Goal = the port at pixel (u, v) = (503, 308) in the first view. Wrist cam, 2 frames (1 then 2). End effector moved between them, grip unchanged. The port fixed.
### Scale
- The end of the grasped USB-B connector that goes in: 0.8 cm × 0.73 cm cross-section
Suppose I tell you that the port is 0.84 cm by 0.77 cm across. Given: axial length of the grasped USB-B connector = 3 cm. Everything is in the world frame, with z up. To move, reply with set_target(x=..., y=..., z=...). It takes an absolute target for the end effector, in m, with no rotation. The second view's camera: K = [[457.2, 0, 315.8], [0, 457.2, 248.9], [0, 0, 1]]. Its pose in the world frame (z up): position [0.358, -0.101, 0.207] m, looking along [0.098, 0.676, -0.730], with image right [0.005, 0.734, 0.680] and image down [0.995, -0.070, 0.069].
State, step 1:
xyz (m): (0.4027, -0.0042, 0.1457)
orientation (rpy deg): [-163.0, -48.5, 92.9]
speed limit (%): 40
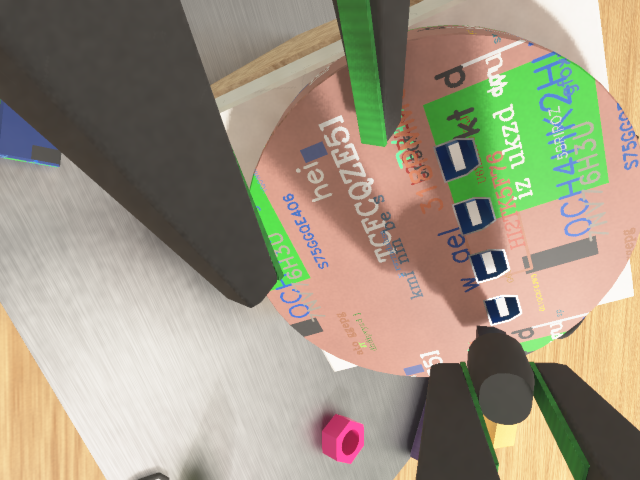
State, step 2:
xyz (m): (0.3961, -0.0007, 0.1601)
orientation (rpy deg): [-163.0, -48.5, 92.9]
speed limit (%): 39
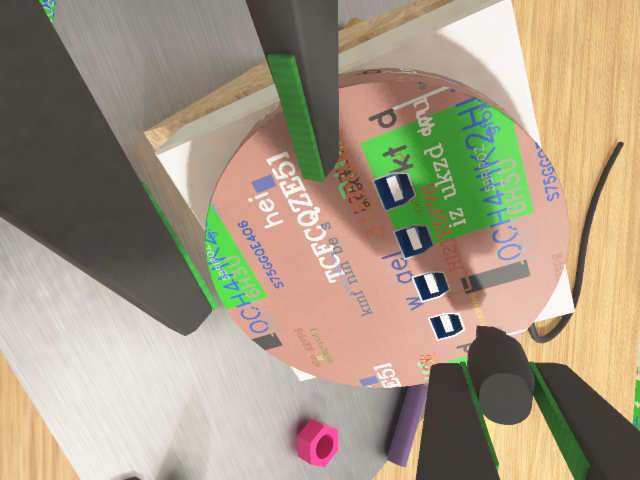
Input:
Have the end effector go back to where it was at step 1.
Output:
set_target(x=0.4027, y=-0.0042, z=0.1457)
